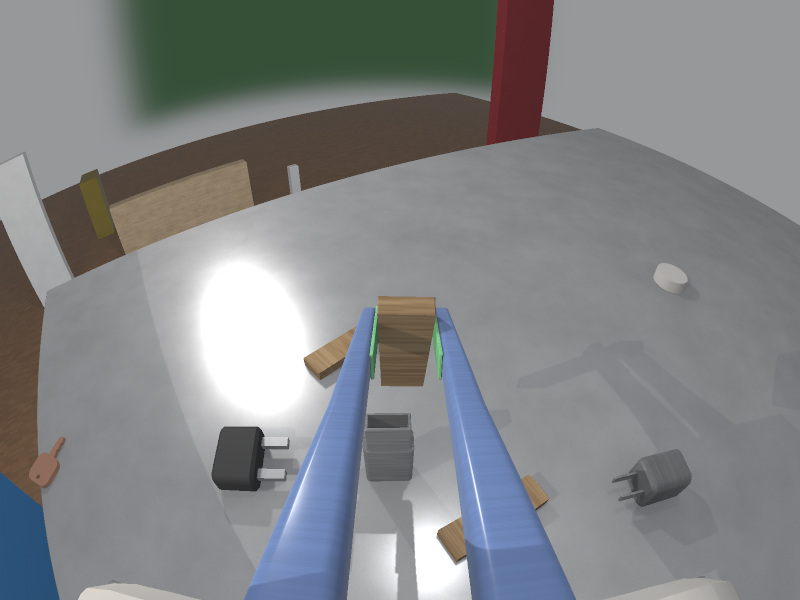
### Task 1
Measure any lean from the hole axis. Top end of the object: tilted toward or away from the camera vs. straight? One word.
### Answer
toward
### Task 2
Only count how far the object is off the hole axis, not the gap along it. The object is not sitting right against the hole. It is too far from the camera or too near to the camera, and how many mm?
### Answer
Too far from the camera, by 12.2 mm.
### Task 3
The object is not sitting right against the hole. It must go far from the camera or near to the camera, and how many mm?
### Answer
Near to the camera, by 12.2 mm.
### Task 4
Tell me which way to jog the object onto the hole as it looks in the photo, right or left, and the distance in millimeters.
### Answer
Left, 6.9 millimeters
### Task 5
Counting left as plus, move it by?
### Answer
6.9 mm
